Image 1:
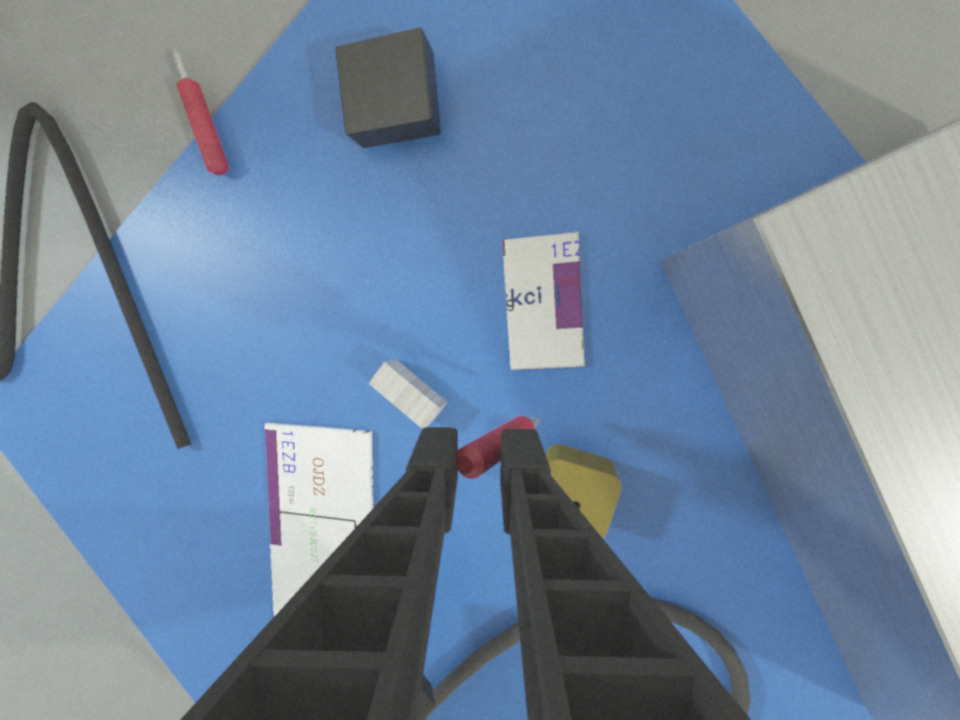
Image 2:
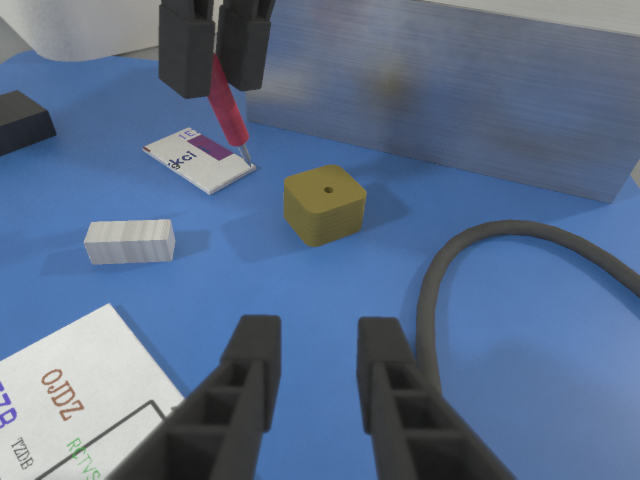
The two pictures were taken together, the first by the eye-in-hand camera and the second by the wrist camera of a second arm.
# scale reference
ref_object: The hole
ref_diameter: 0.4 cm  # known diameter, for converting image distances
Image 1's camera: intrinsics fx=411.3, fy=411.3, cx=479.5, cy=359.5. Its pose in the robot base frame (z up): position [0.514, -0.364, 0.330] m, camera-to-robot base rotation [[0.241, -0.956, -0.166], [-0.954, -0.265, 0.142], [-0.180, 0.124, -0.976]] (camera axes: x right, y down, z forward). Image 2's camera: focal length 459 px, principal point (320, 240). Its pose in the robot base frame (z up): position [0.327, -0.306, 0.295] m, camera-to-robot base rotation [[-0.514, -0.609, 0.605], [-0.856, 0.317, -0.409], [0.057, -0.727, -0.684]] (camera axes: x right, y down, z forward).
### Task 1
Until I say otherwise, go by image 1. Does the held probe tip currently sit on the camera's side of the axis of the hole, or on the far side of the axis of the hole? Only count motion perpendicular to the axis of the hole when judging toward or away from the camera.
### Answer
camera's side

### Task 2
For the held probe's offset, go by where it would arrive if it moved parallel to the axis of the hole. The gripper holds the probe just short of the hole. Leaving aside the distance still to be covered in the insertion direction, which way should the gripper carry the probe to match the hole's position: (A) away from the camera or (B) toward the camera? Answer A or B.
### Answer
A

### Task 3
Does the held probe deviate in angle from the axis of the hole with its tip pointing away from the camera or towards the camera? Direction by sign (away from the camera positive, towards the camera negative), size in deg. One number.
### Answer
1

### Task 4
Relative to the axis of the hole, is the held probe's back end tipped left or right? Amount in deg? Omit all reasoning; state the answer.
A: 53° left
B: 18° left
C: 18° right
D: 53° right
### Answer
B

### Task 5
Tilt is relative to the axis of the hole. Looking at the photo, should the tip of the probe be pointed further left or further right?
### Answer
It should be pointed further left.
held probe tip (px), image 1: (540, 417)
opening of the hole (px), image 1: (575, 506)
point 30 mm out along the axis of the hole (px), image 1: (580, 554)
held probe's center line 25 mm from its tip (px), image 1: (511, 435)
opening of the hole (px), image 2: (328, 189)
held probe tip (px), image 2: (250, 166)
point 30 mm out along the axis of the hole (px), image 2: (334, 121)
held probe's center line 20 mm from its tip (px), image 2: (234, 130)
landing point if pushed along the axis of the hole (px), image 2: (250, 166)
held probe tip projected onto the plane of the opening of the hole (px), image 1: (540, 417)

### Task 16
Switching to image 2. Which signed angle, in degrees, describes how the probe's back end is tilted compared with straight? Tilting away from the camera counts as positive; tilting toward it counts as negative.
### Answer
-12°
